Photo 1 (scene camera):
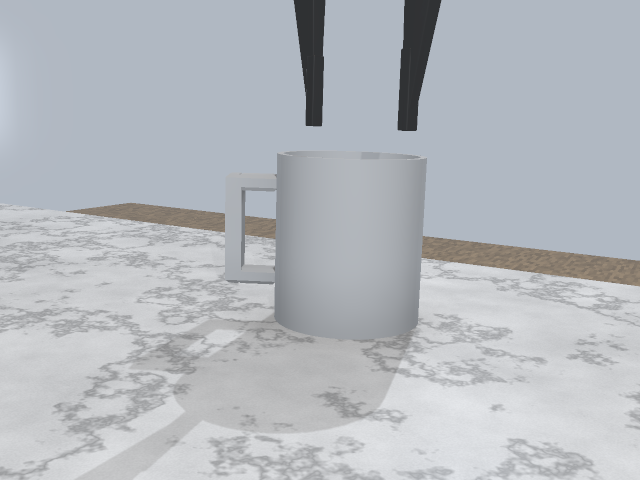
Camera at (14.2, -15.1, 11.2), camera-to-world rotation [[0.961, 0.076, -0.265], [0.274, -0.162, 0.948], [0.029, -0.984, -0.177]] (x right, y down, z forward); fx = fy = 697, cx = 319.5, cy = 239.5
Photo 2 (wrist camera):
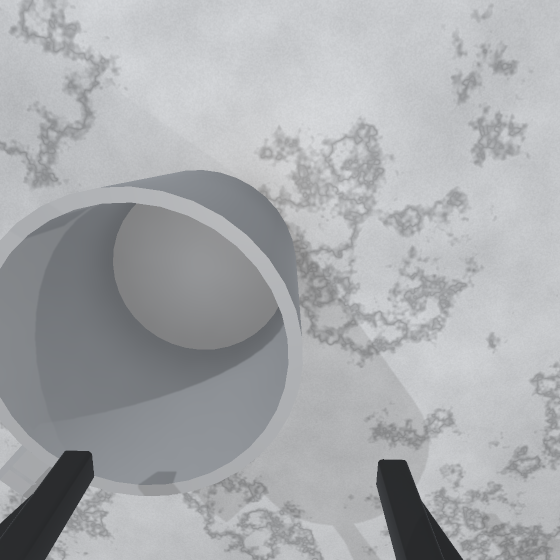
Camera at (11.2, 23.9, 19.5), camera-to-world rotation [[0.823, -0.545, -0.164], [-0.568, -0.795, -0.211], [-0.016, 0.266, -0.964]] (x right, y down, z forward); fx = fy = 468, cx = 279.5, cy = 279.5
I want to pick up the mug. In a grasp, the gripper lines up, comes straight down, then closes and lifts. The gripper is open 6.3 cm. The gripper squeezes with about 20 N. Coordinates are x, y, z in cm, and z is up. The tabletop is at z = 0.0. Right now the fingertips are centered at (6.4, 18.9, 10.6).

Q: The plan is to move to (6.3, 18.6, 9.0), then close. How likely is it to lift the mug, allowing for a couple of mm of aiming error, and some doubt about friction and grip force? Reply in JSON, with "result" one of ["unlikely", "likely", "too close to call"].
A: {"result": "too close to call"}

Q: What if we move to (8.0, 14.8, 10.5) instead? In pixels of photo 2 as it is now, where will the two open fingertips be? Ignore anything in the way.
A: (259, 548) and (524, 556)

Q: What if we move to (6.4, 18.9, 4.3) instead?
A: (165, 348) and (343, 353)

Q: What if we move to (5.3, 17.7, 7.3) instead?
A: (136, 439) and (346, 445)
